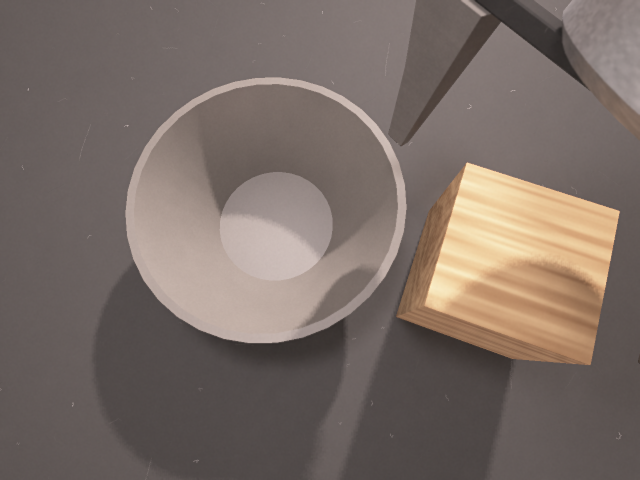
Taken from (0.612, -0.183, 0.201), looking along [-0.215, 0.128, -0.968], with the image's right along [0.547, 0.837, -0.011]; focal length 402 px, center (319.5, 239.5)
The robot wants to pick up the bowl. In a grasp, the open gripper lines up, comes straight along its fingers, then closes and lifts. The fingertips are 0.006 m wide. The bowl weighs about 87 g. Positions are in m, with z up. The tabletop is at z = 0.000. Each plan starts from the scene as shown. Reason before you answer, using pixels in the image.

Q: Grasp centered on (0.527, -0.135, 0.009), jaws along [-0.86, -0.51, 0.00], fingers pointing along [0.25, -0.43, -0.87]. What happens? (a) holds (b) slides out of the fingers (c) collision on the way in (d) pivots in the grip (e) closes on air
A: Open fingertips: (224, 111) and (405, 193)
Their height above the table: 0.009 m
Way in: clear.
The fingers overlap it by 0.036 m from their tips.
They meet a corner or a slope.
That's too steep for friction to hold.
Answer: b

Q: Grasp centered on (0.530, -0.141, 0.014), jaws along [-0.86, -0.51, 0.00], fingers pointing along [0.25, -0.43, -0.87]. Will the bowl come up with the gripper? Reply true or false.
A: Open fingertips: (214, 114) and (401, 199)
Their height above the table: 0.014 m
Way in: clear.
The fingers overlap it by 0.033 m from their tips.
They meet a corner or a slope.
That's too steep for friction to hold.
Answer: false
